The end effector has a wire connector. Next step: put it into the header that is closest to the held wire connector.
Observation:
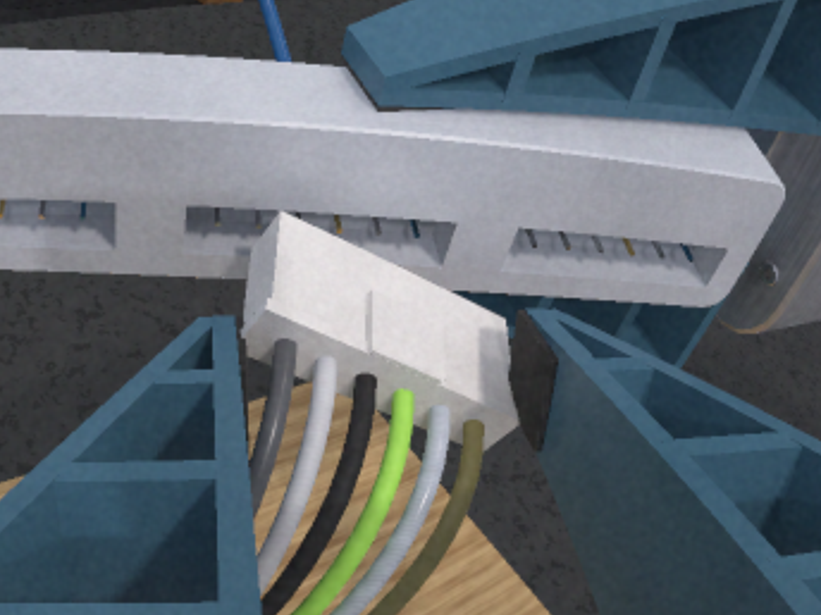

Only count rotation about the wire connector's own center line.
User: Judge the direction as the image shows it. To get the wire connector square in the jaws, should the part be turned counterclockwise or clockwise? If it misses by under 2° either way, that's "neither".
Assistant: counterclockwise
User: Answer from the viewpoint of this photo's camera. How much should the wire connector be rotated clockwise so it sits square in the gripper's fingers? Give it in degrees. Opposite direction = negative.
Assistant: -27.1
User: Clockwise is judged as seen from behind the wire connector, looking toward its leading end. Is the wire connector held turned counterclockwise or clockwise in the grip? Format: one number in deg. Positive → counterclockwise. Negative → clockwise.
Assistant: -27.1
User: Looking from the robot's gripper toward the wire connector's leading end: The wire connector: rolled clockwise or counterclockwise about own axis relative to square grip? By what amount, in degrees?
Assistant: clockwise, 27.1°
